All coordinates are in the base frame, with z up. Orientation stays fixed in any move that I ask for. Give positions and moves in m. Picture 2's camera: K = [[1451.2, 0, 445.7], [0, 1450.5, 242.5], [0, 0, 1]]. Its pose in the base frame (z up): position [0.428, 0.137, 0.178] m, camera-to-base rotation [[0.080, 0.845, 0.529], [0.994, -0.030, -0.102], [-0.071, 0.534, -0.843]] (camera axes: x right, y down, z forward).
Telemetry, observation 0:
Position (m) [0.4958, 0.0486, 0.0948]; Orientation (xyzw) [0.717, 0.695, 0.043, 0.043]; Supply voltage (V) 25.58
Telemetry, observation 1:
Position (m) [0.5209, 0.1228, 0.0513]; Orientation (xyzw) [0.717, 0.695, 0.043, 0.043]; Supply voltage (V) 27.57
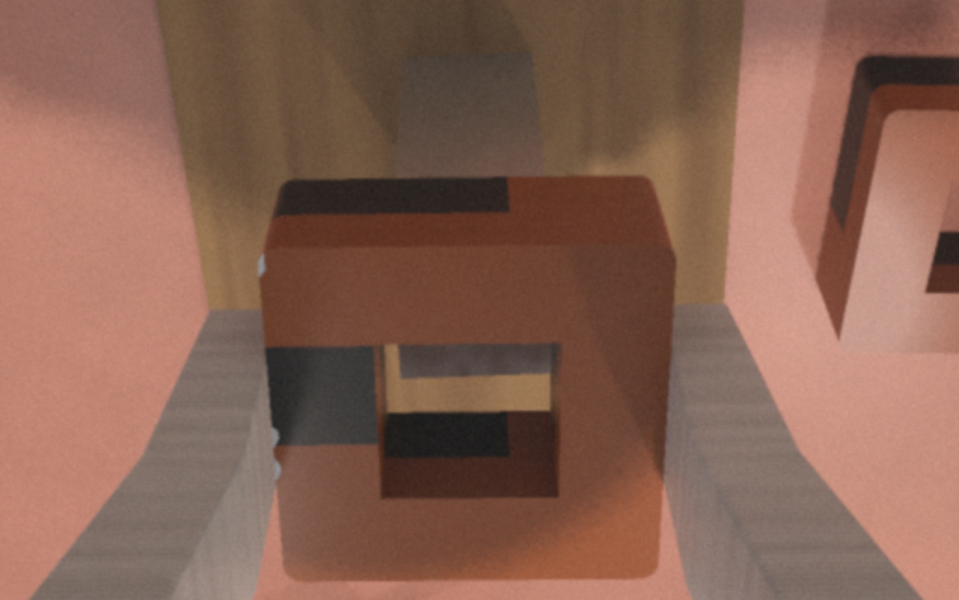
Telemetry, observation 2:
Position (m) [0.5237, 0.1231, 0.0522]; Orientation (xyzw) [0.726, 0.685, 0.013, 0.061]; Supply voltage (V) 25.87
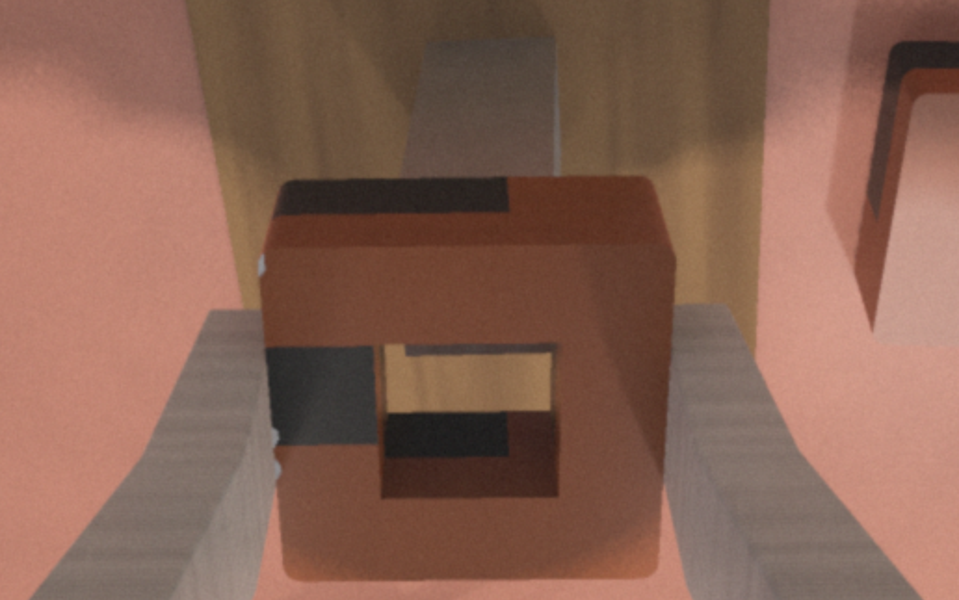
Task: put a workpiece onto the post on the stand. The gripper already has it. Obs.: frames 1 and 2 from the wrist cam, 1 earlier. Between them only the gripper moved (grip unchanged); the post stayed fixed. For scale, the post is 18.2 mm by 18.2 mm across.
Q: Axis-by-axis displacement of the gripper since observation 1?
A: [0.0028, 0.0003, 0.0009]
